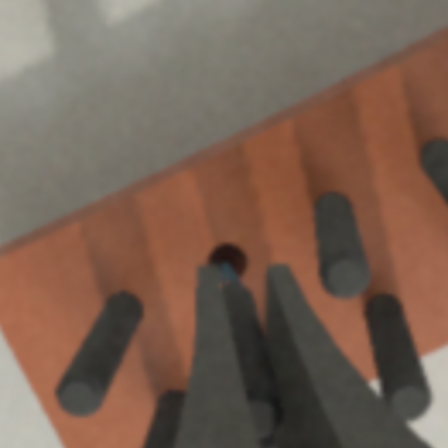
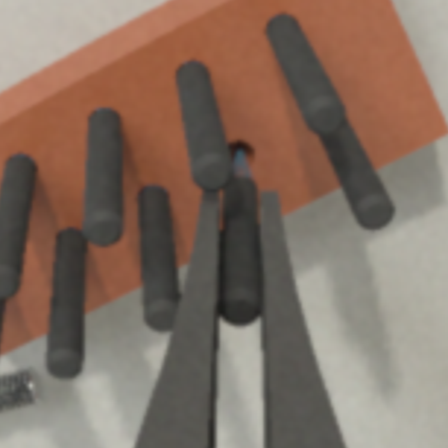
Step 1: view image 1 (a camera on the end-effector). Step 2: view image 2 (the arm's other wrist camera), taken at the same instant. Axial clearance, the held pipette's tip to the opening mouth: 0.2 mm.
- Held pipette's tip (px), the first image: [224, 266]
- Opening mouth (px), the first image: [227, 262]
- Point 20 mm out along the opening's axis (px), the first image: [218, 299]
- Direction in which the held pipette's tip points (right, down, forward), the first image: [0.00, -0.01, 1.00]
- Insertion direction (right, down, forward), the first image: [0.11, 0.04, 0.99]
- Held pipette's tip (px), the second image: [240, 153]
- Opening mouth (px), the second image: [238, 155]
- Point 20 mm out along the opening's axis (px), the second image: [252, 210]
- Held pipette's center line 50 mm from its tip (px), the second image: [239, 299]
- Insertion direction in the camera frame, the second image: [-0.11, -0.50, 0.86]
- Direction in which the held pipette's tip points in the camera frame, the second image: [0.00, -0.46, 0.89]
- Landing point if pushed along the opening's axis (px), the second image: [240, 152]
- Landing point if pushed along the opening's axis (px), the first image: [224, 266]
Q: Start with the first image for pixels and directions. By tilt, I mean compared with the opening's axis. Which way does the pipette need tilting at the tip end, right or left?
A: Right
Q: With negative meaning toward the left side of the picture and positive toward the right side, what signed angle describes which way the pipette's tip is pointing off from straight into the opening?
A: -6.6°
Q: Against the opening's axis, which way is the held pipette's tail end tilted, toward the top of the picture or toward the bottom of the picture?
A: Down
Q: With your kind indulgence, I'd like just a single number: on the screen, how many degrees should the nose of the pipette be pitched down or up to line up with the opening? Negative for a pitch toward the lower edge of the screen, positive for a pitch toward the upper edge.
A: -3.1°
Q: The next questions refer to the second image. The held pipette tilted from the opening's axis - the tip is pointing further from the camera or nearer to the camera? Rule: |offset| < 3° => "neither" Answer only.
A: Further
